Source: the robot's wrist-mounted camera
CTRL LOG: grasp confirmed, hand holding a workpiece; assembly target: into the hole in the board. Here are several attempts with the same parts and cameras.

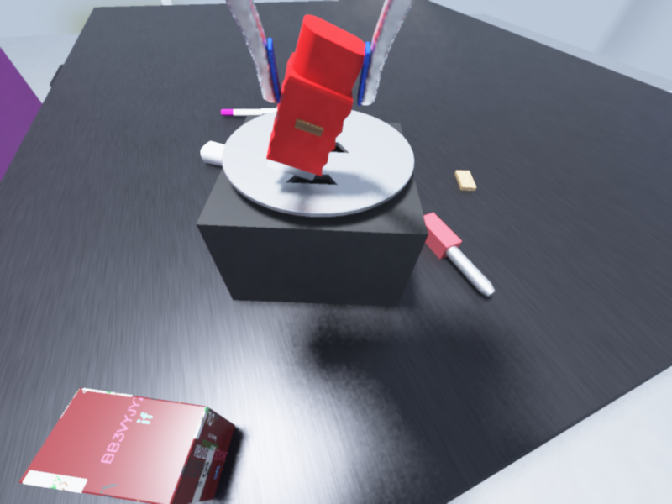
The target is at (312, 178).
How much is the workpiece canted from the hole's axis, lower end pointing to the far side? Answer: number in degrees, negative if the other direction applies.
6
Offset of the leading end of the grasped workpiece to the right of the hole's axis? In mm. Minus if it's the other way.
-12
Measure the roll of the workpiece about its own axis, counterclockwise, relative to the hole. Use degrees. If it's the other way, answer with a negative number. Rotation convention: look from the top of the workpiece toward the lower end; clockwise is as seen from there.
3
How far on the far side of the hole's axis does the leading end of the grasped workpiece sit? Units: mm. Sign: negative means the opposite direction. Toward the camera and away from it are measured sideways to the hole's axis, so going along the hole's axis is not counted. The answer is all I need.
0
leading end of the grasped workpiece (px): (290, 169)
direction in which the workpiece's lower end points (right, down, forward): [-0.38, 0.53, 0.76]

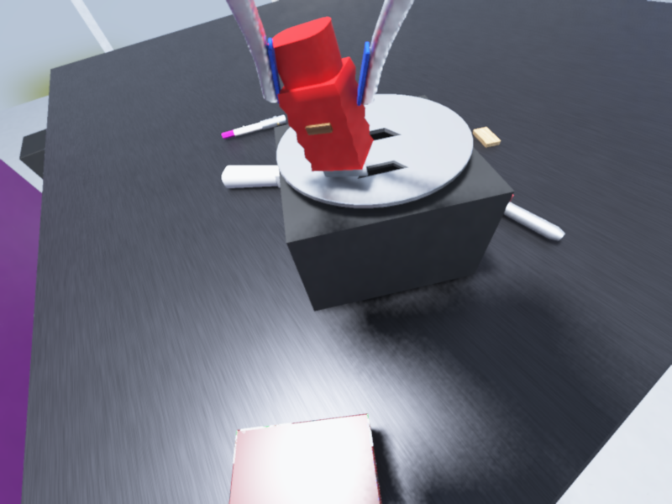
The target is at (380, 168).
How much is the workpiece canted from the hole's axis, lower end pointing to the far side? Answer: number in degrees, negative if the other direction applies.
2
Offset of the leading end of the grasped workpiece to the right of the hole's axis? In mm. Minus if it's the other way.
-18
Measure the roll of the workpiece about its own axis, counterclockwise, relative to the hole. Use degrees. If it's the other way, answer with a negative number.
-30
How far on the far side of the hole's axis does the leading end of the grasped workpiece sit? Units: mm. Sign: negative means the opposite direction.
-5
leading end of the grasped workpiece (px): (348, 172)
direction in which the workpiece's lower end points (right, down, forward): [0.32, 0.56, 0.76]

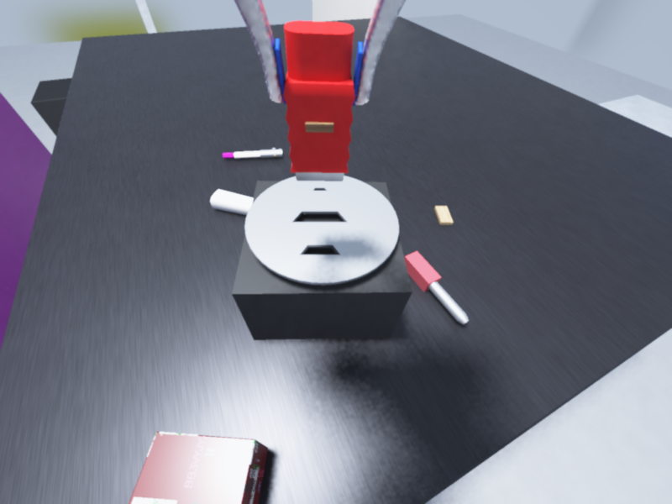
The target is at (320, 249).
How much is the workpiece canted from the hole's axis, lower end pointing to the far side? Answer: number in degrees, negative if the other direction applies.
0
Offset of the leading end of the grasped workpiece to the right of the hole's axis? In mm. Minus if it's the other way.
0
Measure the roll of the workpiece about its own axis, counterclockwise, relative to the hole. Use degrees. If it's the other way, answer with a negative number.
0
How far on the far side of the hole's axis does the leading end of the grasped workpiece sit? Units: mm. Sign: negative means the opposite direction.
0
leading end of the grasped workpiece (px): (319, 177)
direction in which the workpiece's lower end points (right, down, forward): [-0.04, 0.63, 0.78]

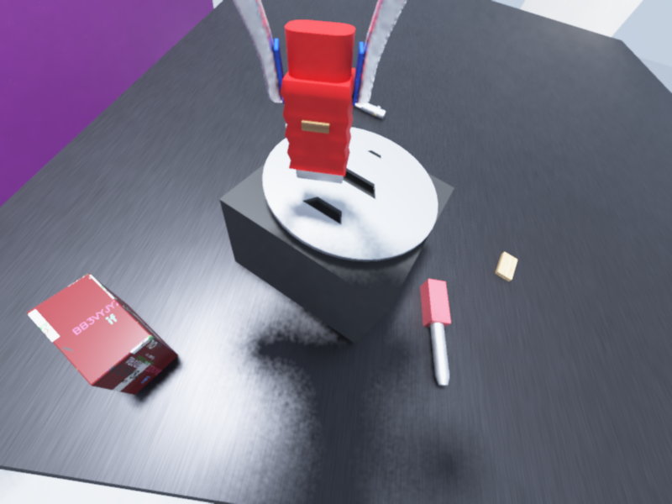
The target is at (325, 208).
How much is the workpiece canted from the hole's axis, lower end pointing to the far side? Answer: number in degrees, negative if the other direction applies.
-7
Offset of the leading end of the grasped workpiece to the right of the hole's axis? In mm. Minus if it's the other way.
-6
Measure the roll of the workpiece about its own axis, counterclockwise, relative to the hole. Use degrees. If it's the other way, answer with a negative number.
22
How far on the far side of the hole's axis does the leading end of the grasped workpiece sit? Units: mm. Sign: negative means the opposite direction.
0
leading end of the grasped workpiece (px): (320, 177)
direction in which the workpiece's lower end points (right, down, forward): [-0.04, 0.63, 0.78]

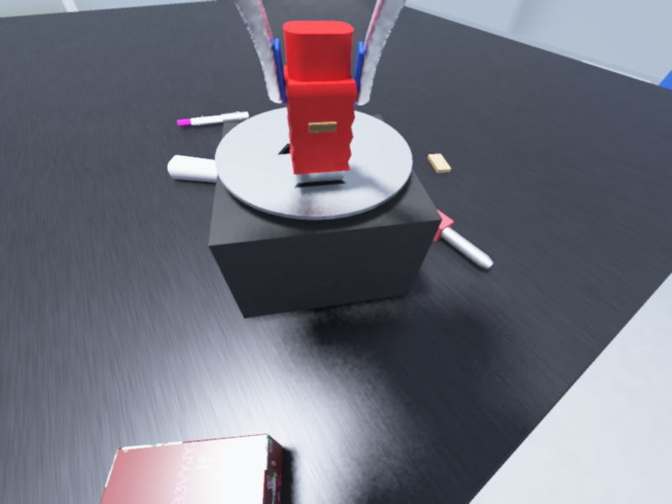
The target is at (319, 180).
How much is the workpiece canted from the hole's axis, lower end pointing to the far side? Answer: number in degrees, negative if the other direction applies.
0
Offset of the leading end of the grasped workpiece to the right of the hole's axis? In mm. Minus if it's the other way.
0
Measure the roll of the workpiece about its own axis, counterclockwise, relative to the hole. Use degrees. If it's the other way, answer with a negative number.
0
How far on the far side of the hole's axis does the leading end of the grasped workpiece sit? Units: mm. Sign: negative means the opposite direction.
0
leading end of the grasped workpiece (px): (319, 177)
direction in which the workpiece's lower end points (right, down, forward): [-0.04, 0.63, 0.78]

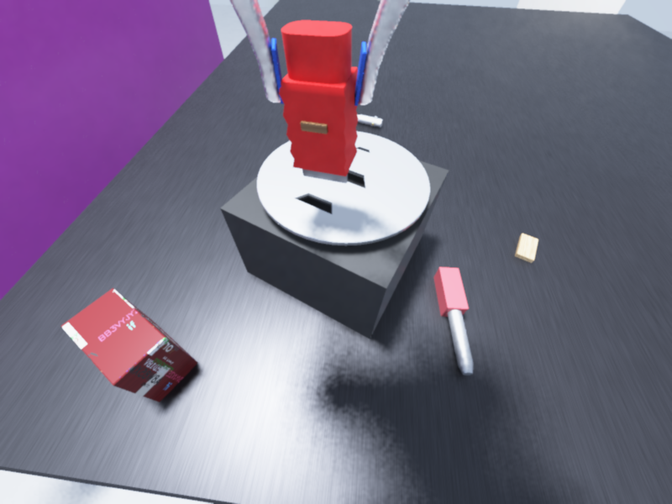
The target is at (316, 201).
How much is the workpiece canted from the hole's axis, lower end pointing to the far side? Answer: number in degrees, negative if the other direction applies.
-1
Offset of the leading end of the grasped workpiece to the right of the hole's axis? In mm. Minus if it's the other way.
7
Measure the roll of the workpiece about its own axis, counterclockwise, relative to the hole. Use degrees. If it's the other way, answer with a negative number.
12
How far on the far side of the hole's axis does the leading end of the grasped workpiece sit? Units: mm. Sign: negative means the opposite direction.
-9
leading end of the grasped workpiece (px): (326, 176)
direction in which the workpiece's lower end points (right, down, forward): [0.03, 0.61, 0.79]

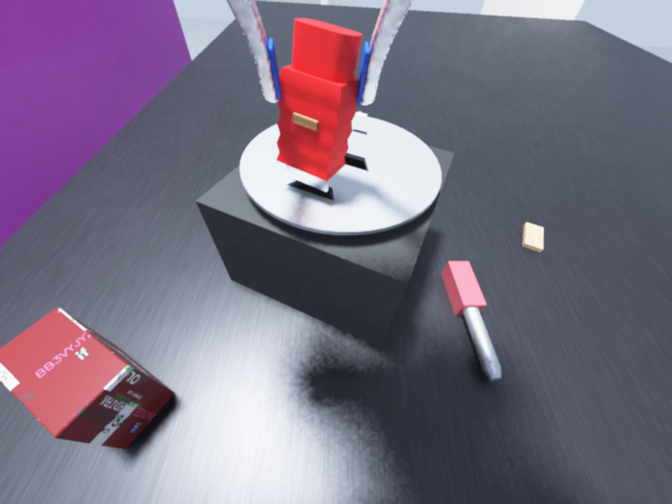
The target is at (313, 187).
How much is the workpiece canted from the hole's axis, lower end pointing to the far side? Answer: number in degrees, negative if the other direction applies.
-6
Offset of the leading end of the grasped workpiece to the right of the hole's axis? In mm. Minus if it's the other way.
-2
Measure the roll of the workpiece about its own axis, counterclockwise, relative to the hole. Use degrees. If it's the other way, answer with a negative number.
-2
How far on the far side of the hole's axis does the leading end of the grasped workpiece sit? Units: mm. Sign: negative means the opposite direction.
1
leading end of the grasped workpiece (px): (309, 181)
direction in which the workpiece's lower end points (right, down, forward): [-0.17, 0.71, 0.69]

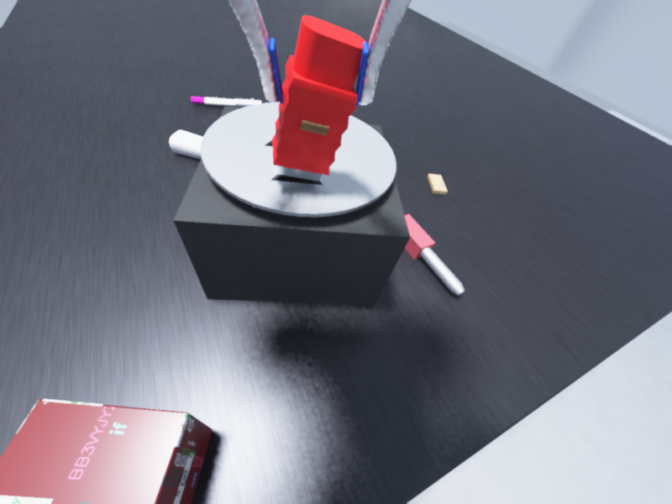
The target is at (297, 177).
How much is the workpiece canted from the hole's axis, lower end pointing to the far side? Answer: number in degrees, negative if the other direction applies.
1
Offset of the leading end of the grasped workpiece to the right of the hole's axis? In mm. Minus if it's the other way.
-1
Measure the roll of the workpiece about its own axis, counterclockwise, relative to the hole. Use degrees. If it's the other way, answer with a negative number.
7
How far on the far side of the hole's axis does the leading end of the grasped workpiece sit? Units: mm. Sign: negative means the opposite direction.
-2
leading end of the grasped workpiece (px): (295, 173)
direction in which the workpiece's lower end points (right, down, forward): [-0.33, 0.58, 0.74]
